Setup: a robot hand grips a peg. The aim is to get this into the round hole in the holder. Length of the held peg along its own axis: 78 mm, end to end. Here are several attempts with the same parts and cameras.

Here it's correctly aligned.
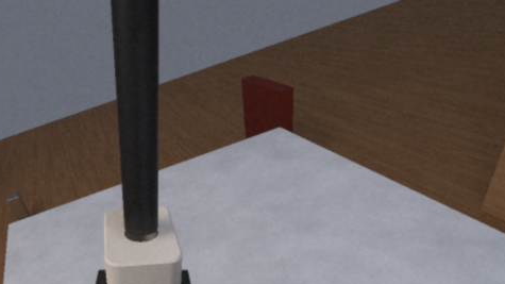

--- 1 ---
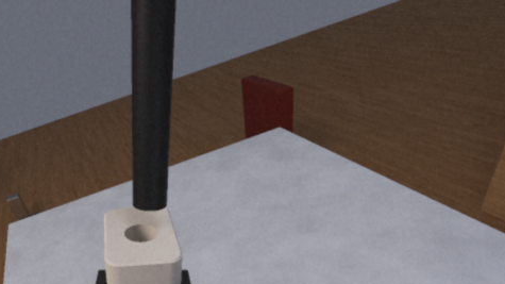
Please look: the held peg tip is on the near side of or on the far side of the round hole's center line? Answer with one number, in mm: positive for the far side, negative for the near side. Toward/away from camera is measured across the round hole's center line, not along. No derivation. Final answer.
+2.5

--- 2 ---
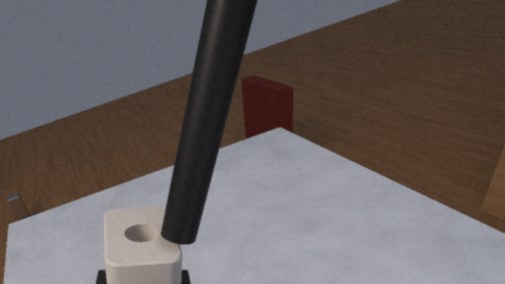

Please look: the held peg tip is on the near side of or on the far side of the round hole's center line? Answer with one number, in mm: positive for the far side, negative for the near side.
-5.8

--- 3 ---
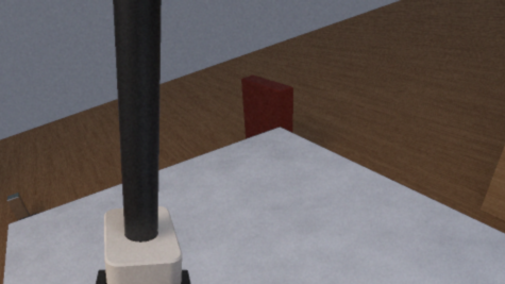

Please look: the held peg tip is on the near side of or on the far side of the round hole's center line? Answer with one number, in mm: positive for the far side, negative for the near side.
0.0

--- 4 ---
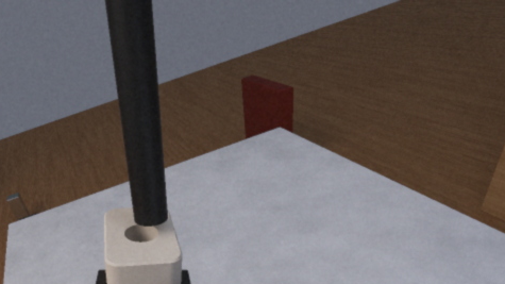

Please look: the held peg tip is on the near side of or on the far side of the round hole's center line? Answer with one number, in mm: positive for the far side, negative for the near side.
+1.1

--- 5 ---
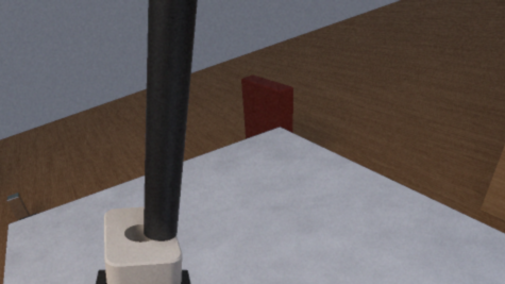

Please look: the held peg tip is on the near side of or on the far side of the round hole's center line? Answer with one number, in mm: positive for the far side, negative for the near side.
-0.7

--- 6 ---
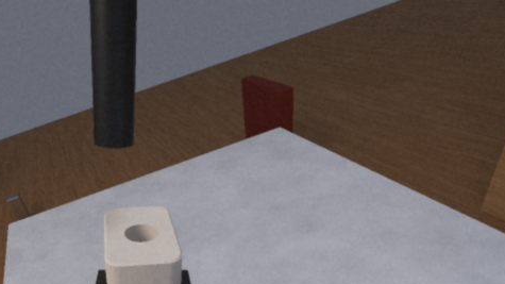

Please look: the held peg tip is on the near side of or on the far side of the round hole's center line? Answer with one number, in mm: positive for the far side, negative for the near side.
-1.0
